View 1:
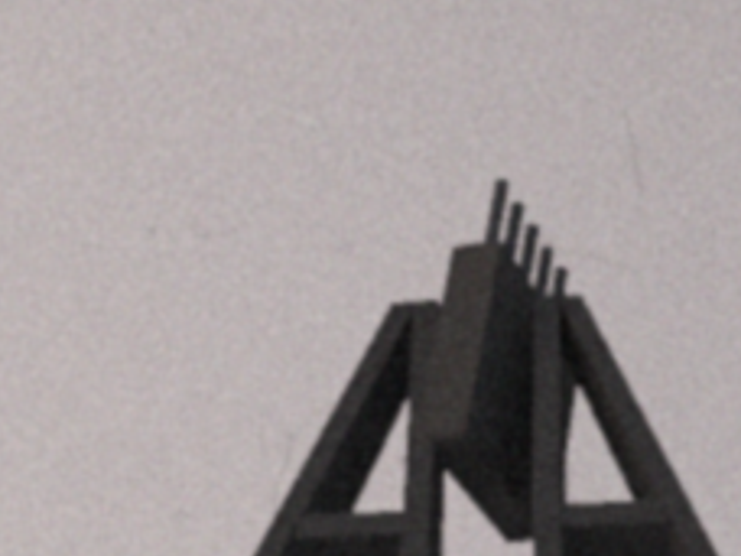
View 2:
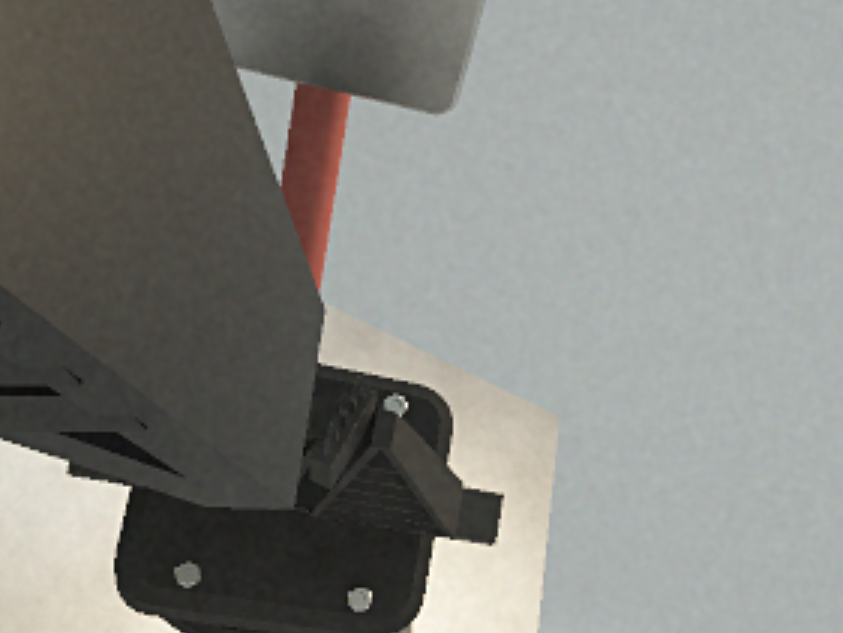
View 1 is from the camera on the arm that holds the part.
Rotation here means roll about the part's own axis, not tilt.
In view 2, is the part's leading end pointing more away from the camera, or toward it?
toward
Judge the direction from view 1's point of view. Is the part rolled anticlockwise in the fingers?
yes
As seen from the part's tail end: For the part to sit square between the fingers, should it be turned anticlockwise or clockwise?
clockwise
